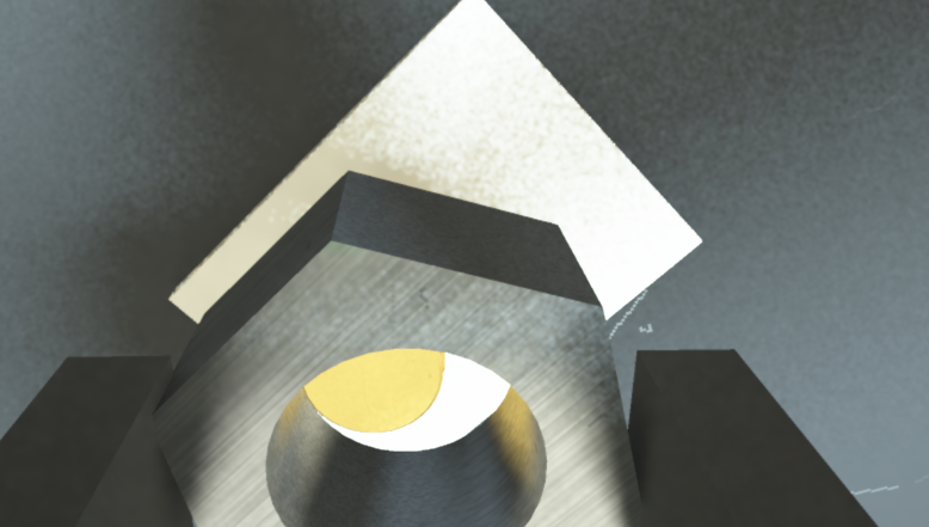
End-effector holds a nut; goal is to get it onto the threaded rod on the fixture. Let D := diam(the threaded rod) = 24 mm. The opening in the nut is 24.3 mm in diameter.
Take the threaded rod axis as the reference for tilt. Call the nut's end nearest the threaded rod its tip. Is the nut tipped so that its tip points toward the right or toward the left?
Its tip points toward the left.
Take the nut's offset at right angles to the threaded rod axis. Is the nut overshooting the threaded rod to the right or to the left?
right
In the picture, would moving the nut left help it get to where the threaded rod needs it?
Yes
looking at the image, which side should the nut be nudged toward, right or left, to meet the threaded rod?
left
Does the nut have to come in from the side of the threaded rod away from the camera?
No
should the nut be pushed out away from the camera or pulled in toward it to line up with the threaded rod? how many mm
pushed out away from the camera, 21.3 mm
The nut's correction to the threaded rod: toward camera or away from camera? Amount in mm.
Away from camera, 21.3 mm.
